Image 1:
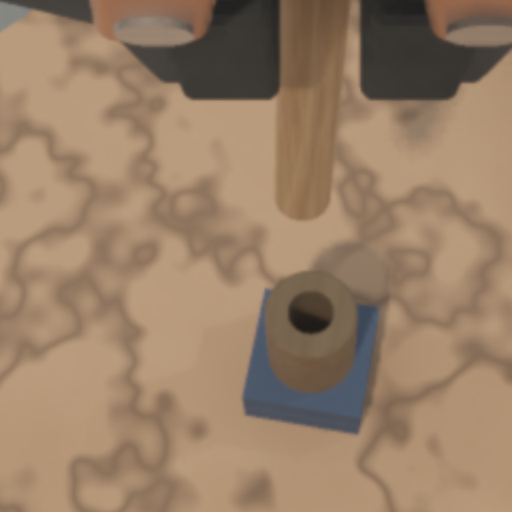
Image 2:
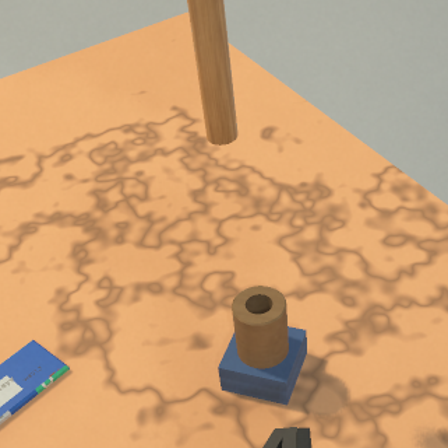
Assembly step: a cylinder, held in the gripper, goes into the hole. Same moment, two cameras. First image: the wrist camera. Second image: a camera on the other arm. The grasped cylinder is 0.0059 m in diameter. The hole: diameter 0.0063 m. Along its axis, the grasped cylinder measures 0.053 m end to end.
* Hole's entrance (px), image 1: (310, 312)
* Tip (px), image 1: (302, 195)
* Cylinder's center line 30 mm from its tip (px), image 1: (312, 39)
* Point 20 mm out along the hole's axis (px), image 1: (309, 252)
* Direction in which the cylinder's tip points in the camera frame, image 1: [-0.04, 0.40, 0.92]
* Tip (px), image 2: (222, 135)
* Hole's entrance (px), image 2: (258, 304)
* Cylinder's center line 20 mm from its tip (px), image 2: (209, 35)
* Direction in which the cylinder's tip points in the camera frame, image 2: [0.08, 0.63, 0.77]
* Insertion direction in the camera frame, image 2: [0.08, 0.66, 0.75]
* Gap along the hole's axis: 44.4 mm
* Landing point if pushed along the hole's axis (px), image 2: (241, 301)
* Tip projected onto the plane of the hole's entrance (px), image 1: (306, 342)
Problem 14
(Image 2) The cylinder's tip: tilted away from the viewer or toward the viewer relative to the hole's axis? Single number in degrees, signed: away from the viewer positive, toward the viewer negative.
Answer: +2
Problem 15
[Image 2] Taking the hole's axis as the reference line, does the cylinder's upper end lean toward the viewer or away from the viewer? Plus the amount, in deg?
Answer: Toward, 2 degrees
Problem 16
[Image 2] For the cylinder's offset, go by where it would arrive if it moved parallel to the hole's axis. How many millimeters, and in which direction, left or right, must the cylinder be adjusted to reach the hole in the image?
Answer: 4.0 mm, right
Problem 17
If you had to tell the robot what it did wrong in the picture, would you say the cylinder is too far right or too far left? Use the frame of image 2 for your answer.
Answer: I'd say it's too far left.
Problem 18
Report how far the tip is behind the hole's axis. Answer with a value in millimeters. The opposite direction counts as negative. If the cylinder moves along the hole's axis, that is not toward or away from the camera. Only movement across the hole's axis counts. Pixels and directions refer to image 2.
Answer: +1.5
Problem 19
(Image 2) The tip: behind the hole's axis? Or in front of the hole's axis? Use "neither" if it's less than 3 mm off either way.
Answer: neither
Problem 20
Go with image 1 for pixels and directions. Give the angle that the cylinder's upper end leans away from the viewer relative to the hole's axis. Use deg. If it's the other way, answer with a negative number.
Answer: 0
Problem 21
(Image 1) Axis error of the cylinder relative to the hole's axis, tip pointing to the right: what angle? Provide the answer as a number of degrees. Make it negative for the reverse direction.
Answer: -2
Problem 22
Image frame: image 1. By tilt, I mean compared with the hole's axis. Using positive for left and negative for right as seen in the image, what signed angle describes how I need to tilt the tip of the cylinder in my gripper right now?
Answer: -2°
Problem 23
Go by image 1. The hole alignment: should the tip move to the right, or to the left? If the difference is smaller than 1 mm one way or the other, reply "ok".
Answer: ok
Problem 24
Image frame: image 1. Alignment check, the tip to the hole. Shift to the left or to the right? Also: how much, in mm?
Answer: Right, 0.7 mm
